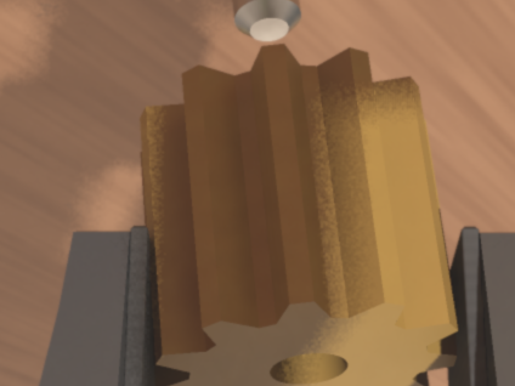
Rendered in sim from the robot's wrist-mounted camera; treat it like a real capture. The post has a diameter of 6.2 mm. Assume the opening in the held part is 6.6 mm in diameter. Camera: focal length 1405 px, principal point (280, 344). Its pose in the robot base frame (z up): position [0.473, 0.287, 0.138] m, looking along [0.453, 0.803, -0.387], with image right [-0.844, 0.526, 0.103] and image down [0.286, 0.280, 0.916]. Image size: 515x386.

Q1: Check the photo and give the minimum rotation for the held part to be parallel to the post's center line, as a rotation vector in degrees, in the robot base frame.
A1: [-1, 0, 0]

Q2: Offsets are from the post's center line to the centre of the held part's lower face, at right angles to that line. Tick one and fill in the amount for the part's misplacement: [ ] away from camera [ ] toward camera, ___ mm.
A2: Away from camera, 1.1 mm

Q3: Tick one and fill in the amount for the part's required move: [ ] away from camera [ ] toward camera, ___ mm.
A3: Toward camera, 1.1 mm

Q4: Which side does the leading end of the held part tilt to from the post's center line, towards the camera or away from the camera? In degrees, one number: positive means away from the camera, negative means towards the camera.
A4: 1

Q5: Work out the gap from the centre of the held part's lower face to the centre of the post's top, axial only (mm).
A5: 10.1 mm

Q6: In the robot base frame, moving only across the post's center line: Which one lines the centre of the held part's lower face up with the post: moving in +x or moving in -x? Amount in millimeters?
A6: -x, 0.5 mm

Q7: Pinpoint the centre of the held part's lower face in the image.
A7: (282, 130)

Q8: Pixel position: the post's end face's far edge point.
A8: (270, 41)

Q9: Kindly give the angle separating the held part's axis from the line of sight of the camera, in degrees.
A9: 58 deg

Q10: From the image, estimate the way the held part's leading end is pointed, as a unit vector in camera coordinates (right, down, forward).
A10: [-0.10, -0.91, 0.40]

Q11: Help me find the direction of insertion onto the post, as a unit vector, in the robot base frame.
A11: [0.00, 0.00, -1.00]

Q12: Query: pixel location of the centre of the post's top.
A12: (269, 29)

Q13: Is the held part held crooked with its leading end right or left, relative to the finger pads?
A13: Left

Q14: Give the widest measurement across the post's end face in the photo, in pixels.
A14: 39 px

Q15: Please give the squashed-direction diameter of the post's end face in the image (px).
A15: 23 px

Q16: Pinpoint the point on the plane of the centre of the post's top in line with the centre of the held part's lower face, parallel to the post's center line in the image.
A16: (270, 36)

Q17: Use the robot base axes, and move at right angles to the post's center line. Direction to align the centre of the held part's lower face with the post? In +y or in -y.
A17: -y

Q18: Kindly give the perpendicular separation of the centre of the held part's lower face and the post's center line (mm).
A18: 1.1 mm
